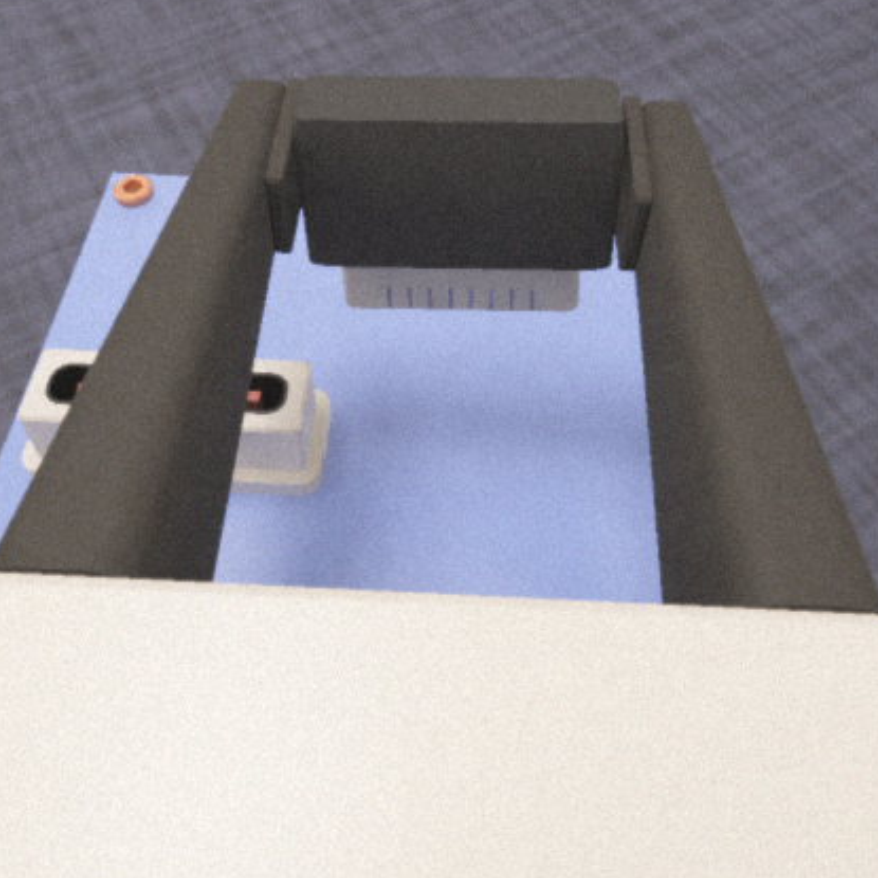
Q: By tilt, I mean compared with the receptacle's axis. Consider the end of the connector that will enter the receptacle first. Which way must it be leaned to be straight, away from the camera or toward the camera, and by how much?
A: Away from the camera, 10°
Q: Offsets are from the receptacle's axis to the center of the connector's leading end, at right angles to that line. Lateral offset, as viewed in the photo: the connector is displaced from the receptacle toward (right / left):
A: Right
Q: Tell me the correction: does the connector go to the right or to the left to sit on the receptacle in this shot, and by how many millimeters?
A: To the left, 39.0 millimeters
